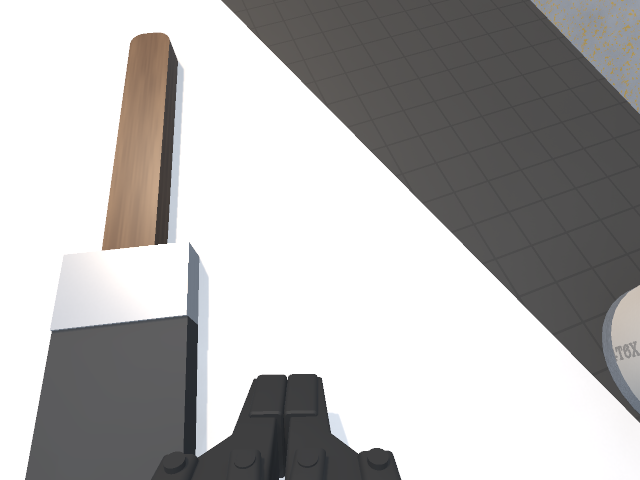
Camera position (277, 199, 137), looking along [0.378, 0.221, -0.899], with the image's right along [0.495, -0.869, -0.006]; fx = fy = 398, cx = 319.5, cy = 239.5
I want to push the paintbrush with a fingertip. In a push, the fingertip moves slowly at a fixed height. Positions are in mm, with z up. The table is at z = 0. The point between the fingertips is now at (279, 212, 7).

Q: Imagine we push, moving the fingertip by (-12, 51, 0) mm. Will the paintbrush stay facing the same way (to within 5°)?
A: No.

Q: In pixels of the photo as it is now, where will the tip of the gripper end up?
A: (132, 355)

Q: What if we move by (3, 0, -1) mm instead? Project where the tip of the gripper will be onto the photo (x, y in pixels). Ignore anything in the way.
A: (294, 394)

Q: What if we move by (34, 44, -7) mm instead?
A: (237, 258)
